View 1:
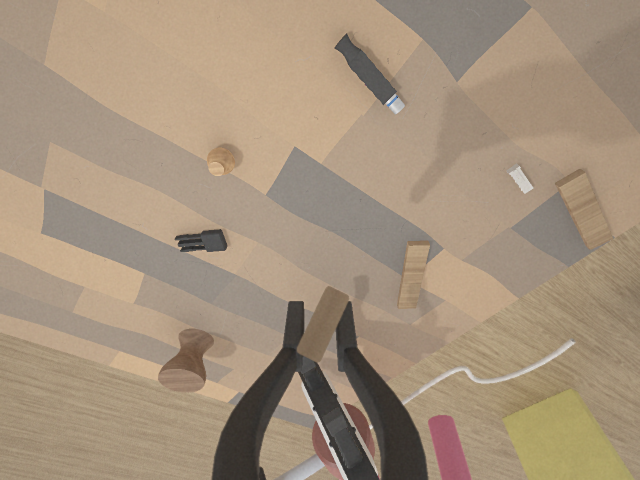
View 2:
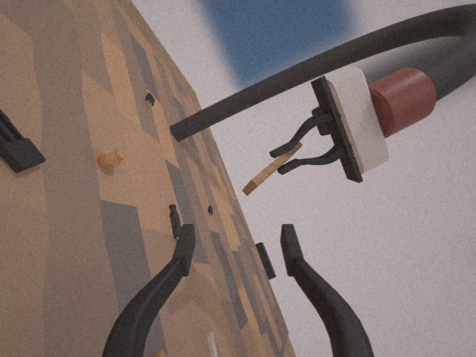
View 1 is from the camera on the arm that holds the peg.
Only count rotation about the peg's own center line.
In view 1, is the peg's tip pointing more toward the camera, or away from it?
Away

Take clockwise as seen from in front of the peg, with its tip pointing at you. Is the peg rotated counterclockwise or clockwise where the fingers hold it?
Counterclockwise

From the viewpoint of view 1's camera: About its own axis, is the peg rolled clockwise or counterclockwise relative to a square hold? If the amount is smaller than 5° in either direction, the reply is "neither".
Clockwise
